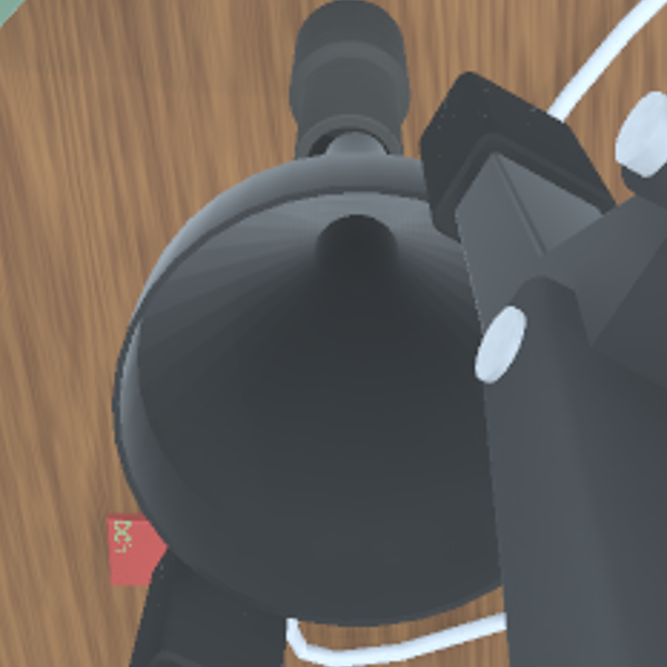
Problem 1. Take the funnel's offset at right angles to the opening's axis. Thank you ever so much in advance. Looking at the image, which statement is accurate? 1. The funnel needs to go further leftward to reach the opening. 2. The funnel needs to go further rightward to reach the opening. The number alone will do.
1
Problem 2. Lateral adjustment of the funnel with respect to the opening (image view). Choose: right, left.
Left
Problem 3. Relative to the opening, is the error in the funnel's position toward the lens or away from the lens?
Toward the lens
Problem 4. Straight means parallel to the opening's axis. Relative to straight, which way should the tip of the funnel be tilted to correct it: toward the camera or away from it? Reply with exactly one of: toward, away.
toward
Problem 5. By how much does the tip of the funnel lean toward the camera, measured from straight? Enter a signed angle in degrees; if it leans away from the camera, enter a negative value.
-6°
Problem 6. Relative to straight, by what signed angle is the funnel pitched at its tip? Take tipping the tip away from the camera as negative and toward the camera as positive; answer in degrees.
-6°
